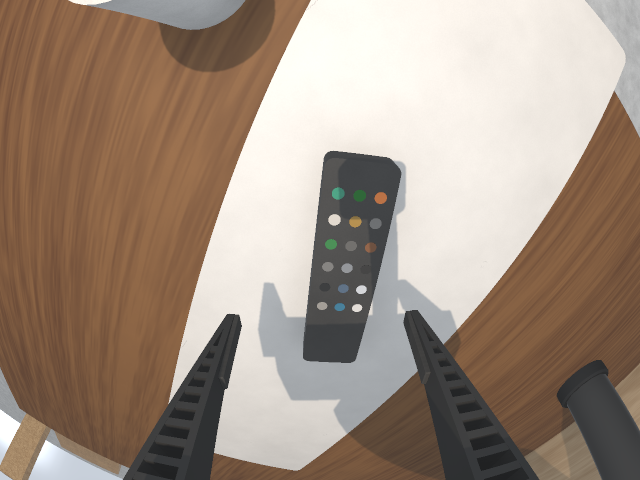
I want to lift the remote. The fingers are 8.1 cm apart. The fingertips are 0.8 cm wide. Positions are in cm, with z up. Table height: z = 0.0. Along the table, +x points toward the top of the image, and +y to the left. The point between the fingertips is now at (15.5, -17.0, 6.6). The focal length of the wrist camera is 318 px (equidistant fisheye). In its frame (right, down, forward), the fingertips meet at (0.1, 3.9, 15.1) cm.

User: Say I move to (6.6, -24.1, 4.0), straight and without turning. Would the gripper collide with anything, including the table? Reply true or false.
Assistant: false
